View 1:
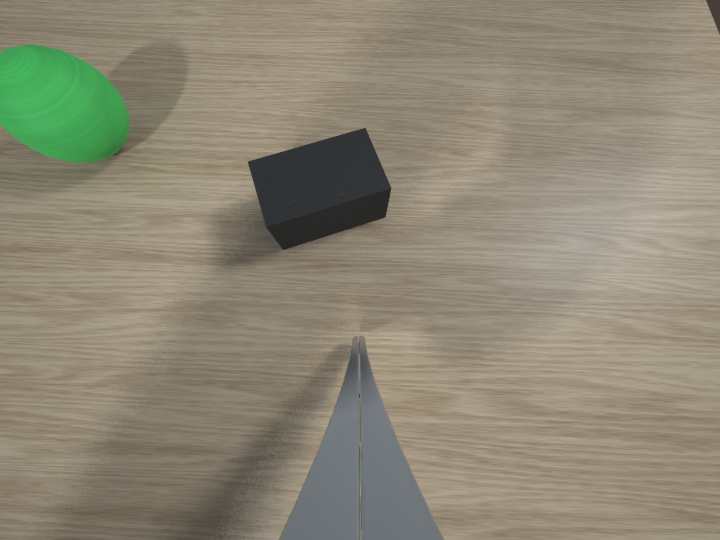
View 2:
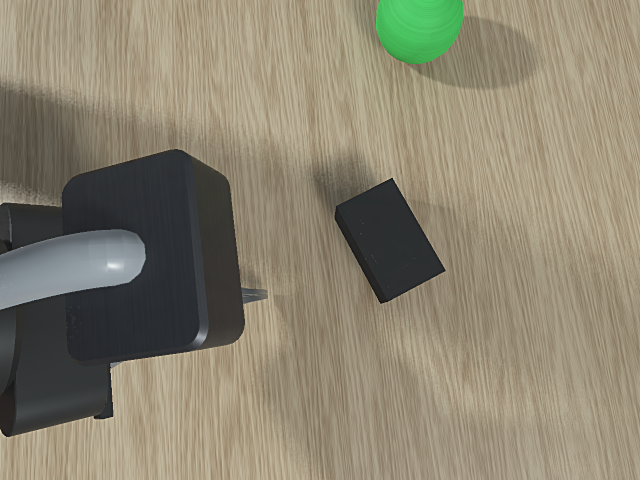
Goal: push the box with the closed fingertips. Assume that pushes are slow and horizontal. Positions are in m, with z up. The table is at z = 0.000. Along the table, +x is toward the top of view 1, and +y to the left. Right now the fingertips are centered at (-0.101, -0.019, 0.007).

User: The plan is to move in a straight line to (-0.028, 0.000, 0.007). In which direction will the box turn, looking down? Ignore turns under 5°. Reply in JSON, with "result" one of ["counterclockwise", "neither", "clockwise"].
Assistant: {"result": "neither"}
